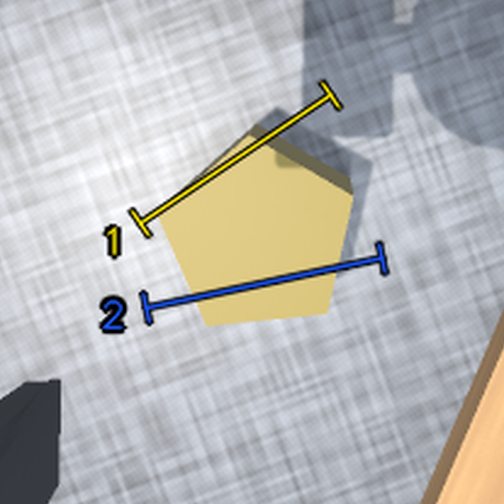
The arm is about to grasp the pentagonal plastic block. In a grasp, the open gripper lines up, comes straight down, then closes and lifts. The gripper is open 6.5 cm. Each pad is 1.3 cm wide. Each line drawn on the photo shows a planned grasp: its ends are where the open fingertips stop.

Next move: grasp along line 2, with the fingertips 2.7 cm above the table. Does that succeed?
Yes
